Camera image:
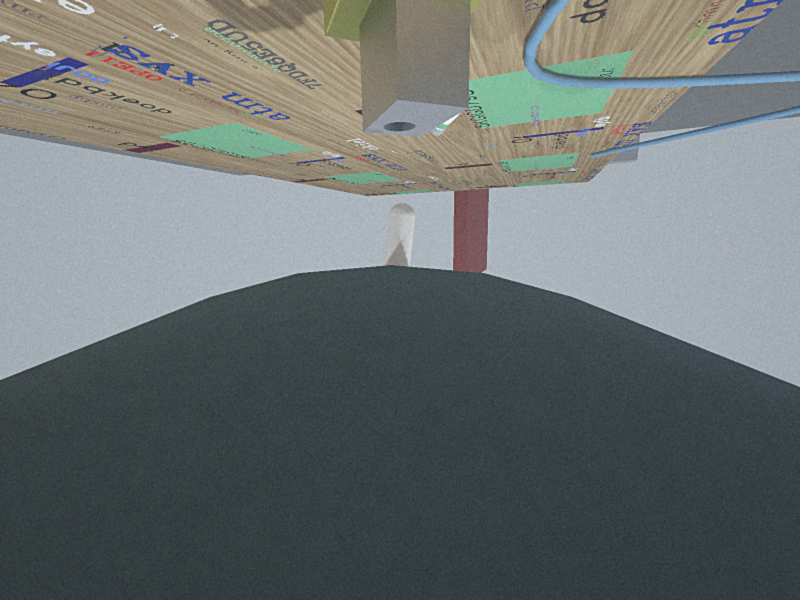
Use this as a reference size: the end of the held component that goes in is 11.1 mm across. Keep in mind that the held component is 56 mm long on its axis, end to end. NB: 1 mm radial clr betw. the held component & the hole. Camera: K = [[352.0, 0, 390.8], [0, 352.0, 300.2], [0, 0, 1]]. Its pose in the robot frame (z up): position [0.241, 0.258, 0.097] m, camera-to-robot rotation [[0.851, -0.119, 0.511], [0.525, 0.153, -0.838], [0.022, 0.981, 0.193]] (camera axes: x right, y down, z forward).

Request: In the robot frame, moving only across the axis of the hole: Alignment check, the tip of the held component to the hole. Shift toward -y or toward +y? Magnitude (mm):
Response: 0.8 mm -y
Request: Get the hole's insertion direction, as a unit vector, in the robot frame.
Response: [0.00, 0.00, -1.00]
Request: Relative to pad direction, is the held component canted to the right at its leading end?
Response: Yes
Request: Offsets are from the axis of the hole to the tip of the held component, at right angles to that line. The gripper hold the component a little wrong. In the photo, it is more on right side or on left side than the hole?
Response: Right side
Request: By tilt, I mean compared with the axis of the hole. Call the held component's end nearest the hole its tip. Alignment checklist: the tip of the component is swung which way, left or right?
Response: right
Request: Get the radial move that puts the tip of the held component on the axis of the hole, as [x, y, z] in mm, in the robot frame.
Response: [-0.8, -0.8, 0.0]
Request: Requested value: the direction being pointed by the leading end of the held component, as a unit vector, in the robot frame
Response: [0.11, 0.06, -0.99]
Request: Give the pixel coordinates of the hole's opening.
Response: (399, 126)
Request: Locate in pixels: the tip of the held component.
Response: (403, 203)
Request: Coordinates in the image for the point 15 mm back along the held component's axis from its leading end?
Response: (399, 239)
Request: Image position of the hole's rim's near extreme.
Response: (399, 121)
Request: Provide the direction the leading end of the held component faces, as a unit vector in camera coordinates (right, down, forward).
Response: [0.10, -0.98, -0.19]
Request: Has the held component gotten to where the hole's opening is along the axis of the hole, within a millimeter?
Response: No
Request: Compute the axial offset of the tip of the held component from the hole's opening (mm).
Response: 29.5
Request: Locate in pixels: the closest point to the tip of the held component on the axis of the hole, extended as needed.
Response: (400, 203)
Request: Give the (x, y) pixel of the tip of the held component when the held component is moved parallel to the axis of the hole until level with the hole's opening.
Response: (402, 126)
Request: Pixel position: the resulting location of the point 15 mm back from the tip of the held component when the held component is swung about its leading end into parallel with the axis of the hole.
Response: (403, 239)
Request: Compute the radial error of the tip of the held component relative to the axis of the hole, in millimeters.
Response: 1.1
